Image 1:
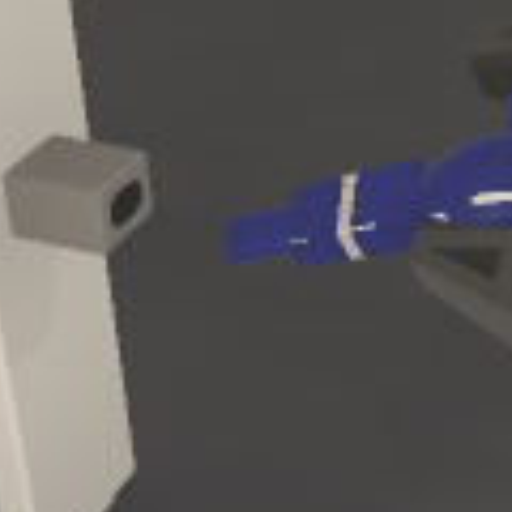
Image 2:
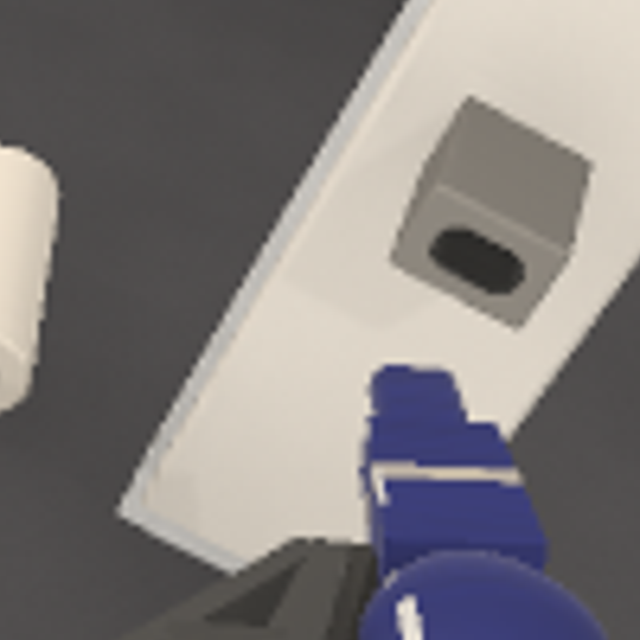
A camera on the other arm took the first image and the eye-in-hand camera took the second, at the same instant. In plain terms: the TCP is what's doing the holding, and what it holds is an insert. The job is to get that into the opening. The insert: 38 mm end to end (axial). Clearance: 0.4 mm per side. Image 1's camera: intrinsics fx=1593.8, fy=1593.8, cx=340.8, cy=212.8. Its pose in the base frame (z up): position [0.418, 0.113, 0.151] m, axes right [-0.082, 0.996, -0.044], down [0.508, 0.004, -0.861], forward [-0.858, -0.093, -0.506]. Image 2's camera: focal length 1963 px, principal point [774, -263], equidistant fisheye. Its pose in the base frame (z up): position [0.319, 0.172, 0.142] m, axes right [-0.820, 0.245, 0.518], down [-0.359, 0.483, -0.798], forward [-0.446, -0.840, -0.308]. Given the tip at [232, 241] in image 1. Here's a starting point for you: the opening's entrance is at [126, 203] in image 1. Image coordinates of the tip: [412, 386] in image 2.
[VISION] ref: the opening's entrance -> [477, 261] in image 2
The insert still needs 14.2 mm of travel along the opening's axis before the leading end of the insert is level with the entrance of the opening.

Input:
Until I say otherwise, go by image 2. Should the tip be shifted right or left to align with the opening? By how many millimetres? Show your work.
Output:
Tip at [412, 386], opening at [477, 261]
Gap along the axis ≈ 14.2 mm
Pushed straight in, it lands at [451, 263]
Its miss has a component of 24.0 px left
Scale that way ≈ 14.17 px/mm
Offset = 24.0 / 14.17 = 1.7 mm
So: right, 1.7 mm
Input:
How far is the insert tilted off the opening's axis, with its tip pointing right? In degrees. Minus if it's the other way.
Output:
-15
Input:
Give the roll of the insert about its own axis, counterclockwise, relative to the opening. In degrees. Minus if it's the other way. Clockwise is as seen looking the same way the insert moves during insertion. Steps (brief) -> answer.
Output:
Across its tip, its midline runs from [368, 384] to [455, 389]
Matched to the opening, that would run from [372, 371] to [451, 402]
So it's rolled about 20° counterclockwise
So: 20
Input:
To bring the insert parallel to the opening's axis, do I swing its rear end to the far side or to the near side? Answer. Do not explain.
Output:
far side
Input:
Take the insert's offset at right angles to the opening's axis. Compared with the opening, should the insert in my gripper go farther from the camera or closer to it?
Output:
It should go closer to the camera.
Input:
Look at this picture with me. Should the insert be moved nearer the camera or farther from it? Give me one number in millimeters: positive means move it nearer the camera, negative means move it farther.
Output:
+0.9 mm
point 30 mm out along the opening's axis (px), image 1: [368, 251]
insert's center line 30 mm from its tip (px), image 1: [491, 187]
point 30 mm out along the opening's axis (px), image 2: [391, 548]
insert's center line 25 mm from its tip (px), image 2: [470, 602]
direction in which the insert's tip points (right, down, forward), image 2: [-0.29, -0.17, 0.94]
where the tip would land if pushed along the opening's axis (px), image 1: [121, 218]
